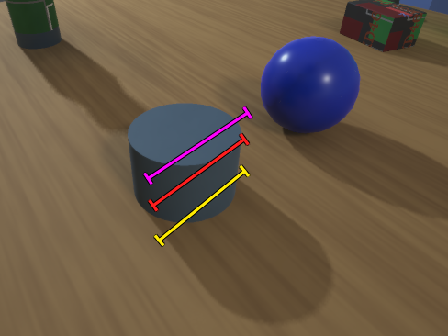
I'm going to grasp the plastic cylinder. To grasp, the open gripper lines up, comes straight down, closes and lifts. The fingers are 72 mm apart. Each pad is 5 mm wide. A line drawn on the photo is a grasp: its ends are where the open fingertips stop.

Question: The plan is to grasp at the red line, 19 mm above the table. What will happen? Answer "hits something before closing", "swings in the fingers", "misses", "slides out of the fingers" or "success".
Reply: success
